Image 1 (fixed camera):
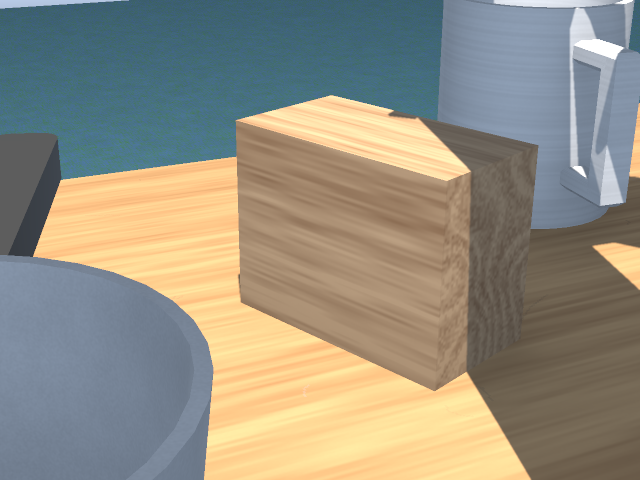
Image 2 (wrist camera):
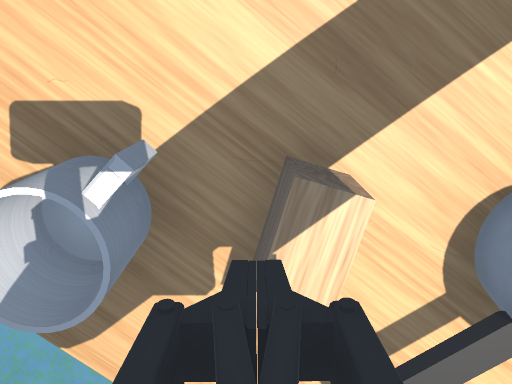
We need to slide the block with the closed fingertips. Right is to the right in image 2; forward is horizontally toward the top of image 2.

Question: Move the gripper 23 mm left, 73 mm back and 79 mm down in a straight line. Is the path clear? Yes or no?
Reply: Yes
